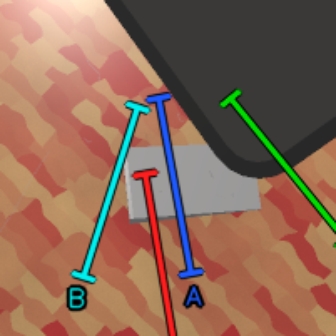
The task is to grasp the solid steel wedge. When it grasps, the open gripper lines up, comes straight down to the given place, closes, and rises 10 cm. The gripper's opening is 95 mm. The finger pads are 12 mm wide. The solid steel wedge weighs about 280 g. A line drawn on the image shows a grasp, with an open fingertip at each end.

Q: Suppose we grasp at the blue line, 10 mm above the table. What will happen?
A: It's held firmly, and lifts cleanly.
